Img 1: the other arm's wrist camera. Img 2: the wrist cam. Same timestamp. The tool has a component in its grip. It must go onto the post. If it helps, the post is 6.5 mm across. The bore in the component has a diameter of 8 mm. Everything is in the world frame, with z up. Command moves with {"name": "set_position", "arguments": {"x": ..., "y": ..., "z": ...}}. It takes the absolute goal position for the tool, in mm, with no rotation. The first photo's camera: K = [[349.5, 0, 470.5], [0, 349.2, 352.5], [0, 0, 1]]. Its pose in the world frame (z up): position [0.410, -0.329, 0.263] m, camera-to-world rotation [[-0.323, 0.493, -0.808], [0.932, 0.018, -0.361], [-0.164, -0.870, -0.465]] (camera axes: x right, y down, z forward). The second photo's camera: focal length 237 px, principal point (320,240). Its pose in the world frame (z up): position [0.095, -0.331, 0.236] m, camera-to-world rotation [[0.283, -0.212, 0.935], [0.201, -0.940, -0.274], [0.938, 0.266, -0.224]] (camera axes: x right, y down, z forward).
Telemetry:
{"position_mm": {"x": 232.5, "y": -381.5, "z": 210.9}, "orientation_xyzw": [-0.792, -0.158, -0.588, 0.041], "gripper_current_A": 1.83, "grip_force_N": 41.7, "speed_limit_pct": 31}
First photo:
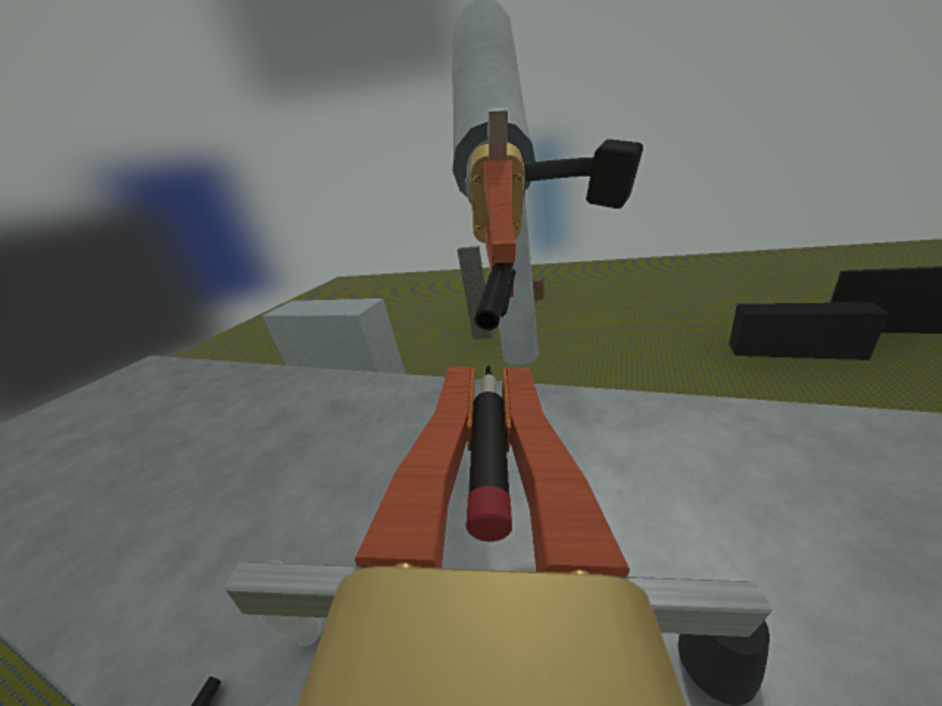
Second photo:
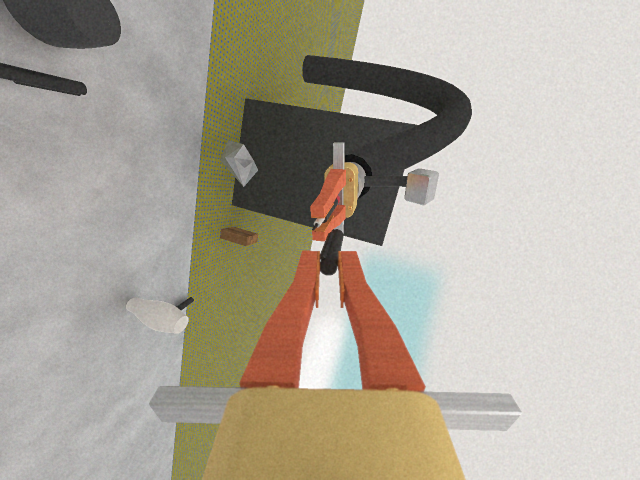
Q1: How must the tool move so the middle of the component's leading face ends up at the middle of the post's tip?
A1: {"name": "set_position", "arguments": {"x": 235.9, "y": -382.9, "z": 189.4}}
